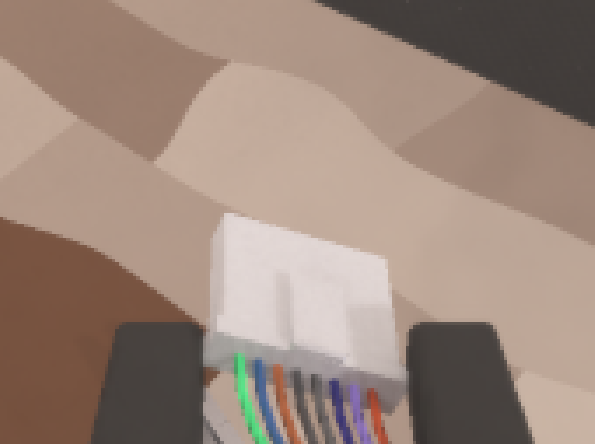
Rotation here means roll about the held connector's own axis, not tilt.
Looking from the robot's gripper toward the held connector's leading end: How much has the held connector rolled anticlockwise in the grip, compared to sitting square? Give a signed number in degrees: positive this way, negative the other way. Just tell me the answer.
-22

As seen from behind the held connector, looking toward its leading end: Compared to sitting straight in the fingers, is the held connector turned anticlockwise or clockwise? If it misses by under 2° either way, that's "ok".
clockwise

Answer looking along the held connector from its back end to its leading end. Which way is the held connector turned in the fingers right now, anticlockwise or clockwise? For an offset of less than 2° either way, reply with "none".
clockwise
